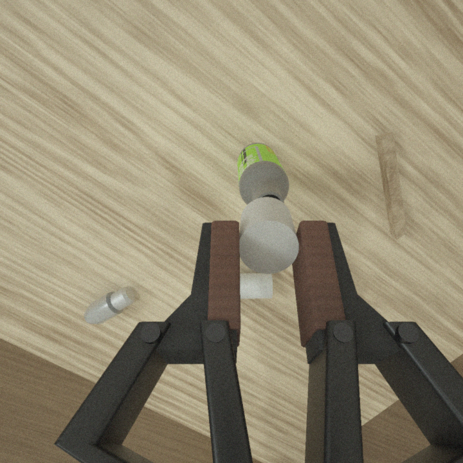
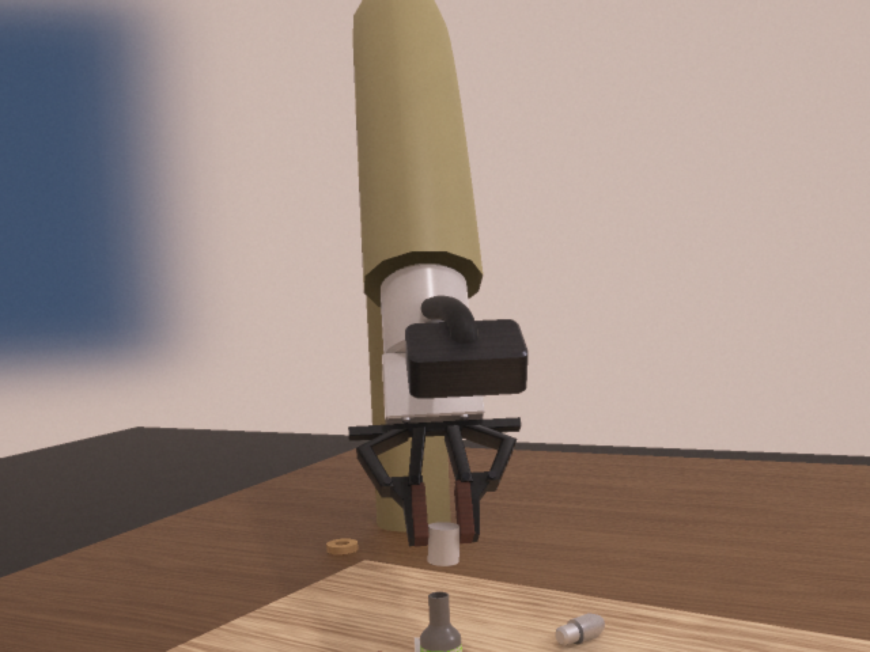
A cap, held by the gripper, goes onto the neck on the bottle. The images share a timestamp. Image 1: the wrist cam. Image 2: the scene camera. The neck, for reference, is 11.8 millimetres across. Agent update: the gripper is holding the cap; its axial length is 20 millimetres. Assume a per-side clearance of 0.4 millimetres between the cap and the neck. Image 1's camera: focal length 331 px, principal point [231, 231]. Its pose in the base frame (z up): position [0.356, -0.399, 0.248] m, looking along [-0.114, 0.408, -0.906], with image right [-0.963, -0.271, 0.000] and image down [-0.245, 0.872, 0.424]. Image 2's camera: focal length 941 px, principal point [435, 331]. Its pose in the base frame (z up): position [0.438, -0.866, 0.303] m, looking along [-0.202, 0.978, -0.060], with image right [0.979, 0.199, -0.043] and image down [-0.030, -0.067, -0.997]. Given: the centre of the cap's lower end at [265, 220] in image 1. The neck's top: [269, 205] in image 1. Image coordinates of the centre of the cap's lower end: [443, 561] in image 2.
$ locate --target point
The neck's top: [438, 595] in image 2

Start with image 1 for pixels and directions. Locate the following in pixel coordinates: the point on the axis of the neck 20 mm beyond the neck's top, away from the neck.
[275, 226]
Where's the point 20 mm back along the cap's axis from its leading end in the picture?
[268, 248]
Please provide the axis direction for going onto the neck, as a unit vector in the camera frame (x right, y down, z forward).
[0.00, -0.42, 0.91]
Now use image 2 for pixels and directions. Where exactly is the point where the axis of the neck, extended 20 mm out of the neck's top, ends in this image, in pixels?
[437, 560]
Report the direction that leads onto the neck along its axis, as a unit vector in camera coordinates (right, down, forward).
[0.04, 1.00, 0.06]
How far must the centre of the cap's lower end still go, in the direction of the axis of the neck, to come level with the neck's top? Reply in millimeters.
19.5 mm
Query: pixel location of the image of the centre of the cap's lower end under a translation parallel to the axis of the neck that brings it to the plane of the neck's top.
[444, 595]
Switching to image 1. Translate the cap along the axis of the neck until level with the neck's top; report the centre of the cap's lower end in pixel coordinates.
[261, 201]
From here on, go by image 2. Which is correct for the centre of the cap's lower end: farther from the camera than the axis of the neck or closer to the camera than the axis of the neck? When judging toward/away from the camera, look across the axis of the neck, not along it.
Closer
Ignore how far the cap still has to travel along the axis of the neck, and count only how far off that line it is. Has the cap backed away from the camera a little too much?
No
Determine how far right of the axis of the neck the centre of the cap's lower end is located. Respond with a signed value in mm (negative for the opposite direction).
3.5
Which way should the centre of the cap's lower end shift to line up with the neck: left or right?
Left
